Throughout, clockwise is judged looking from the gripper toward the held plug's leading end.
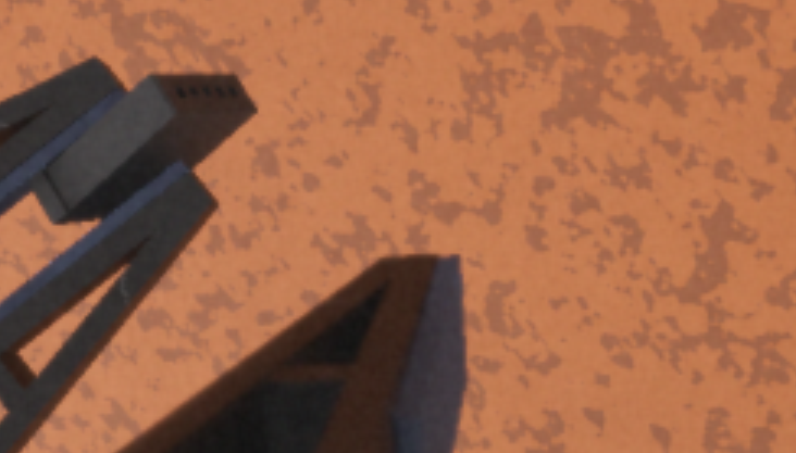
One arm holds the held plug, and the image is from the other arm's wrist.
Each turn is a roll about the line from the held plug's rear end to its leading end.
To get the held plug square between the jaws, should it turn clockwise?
yes
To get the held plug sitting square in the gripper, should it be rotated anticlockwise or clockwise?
clockwise
